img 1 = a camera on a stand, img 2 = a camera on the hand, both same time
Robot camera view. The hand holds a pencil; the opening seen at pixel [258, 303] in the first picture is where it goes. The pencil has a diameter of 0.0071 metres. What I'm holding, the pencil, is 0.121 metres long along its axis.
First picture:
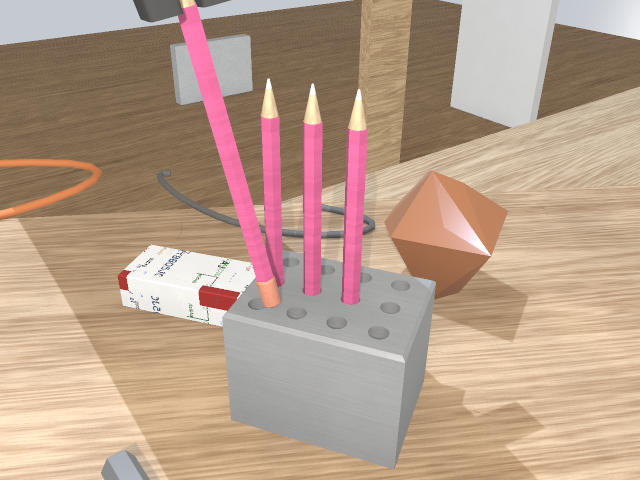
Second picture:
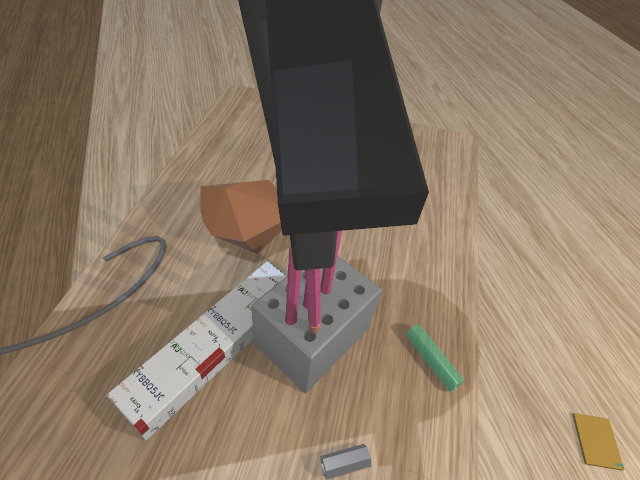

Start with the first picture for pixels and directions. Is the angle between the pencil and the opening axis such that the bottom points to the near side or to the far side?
Near side

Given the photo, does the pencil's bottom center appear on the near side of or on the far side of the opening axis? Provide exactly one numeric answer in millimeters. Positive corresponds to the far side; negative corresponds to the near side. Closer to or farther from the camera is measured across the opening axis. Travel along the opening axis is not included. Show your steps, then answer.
The first picture: bottom at x=272, y=303, opening at x=258, y=303
The second picture: bottom at x=314, y=328, opening at x=309, y=335
Let g be the gap along the axis, d the offset away from the first picture's camera, and s the offset to the right in the first picture
s ≈ 5.4 mm
In the first picture it looks -0.3 mm out along the axis: 0.81 g + 0.59 d - 0.01 s = -0.3
In the second picture it looks 2.2 mm across the axis (right is positive): -0.99 d + 0.17 s = 2.2
Solving: g = 0.6 mm, d = -1.3 mm
=> -1.3

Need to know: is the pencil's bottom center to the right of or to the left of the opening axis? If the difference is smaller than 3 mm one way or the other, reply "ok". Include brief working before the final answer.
Bottom at x=272, y=303, opening at x=258, y=303
Gap along the axis ≈ 0.6 mm
Pushed straight in, it lands at x=272, y=305
Its miss has a component of 14.5 px right
Scale that way ≈ 2.67 px/mm
Offset = 14.5 / 2.67 = 5.4 mm
=> Right

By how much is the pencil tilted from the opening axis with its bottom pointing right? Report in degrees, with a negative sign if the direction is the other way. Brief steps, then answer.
Bottom at x=272, y=303
50 mm back along its center line: x=237, y=184
If it were straight, that would be at x=268, y=182
The difference has a component of 30.4 px left
At about 2.99 px/mm, that's 30.4 / 2.99 = 10.2 mm
Its top leans asin(10.2 / 50) = 12° that way, so its bottom points right
=> +12
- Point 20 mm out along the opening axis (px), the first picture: x=255, y=258
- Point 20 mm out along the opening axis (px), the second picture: x=312, y=318
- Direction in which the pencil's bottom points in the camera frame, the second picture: [0.00, 0.50, 0.87]
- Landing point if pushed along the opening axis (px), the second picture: x=314, y=328

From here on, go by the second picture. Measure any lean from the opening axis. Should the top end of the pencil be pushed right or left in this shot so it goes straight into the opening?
Right.

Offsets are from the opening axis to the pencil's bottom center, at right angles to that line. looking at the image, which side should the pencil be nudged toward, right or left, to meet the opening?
left
